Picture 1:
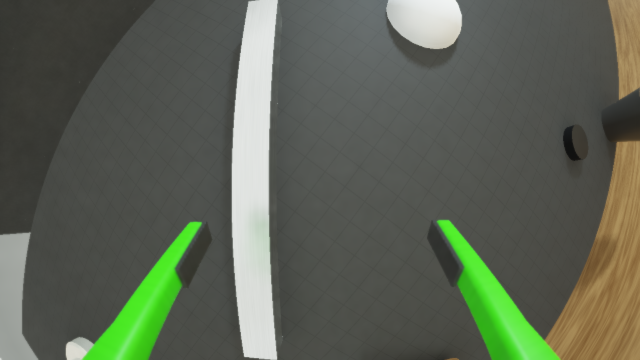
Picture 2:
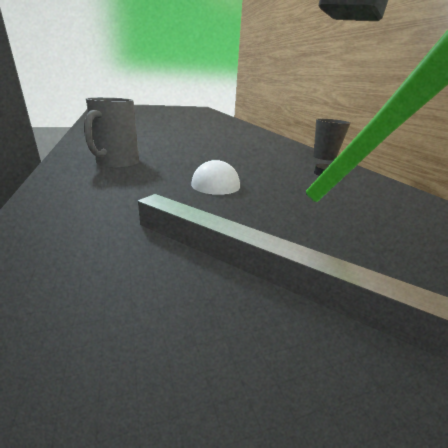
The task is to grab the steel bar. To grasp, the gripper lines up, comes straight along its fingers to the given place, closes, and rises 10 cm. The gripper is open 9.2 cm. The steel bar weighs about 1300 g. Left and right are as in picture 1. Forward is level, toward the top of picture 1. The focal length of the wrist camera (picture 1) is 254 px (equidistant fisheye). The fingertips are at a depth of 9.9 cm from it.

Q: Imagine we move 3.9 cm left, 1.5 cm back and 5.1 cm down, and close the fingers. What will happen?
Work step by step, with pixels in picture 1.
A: Open fingertips: (190, 240) and (330, 245)
Their height above the table: 2.6 cm
Way in: clear.
The fingers overlap it by 0.5 cm from their tips.
Width at the pads: 2.2 cm
Once gripped, the pads press on it head-on.
Weight: about 1300 g
Center of mass: (255, 167)
That's more twist than the pads can resist.
Answer: It swings in the fingers, since they grip too far from its center of mass.

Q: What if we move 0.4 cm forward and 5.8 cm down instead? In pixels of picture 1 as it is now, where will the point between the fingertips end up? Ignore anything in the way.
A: (319, 214)

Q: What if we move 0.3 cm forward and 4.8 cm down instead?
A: (319, 217)

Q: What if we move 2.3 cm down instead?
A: (319, 226)

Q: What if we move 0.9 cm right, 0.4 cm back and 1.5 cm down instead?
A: (339, 237)

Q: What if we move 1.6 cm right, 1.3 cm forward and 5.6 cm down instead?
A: (345, 199)

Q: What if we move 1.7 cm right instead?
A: (363, 232)
